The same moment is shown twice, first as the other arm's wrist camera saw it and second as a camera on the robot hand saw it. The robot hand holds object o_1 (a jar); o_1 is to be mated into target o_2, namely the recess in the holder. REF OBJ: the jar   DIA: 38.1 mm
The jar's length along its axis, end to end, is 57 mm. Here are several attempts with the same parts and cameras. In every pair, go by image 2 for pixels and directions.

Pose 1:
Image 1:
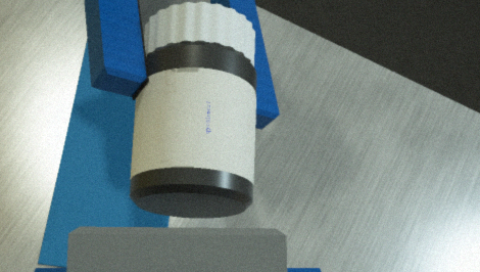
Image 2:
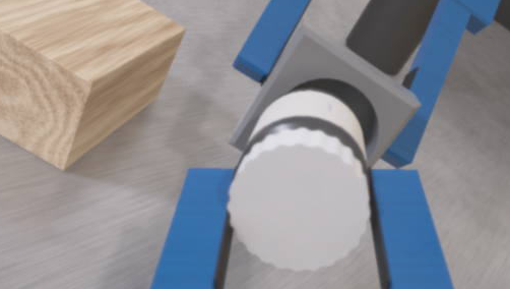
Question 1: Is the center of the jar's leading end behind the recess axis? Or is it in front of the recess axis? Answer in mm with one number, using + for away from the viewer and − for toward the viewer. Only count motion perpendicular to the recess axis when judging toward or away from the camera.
-1.3

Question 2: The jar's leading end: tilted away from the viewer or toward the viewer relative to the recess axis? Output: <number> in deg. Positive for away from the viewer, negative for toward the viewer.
2

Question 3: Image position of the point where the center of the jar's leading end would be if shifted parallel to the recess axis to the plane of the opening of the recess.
[309, 128]

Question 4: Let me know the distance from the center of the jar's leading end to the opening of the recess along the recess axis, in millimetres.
12.0 mm

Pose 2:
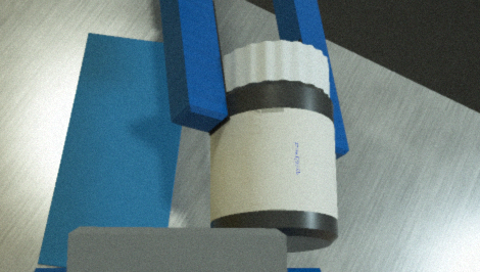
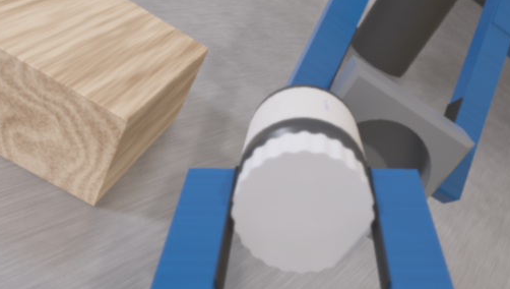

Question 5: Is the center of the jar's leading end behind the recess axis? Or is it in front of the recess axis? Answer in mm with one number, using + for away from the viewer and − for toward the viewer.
-19.6

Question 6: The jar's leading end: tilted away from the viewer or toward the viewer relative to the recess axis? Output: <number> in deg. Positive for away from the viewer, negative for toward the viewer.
0

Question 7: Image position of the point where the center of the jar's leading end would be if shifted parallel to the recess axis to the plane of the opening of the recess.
[302, 134]

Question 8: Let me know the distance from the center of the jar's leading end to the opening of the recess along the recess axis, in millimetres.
0.2 mm

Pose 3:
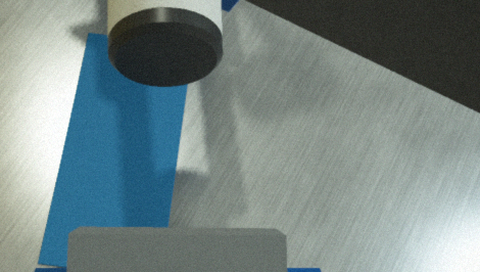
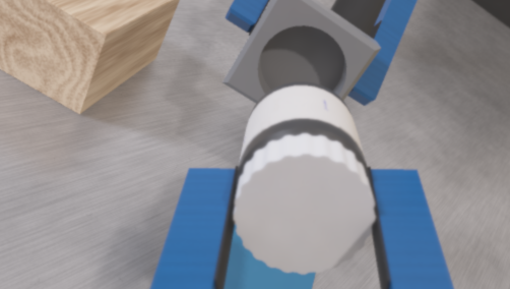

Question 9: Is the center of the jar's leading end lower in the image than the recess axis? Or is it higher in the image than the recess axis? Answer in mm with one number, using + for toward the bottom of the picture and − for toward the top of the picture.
6.2

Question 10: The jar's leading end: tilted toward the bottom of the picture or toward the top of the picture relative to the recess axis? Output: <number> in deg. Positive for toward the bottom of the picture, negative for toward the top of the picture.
-2

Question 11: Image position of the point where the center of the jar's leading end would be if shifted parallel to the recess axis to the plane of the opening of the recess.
[301, 84]

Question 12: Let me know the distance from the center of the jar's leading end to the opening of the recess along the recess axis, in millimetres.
61.9 mm
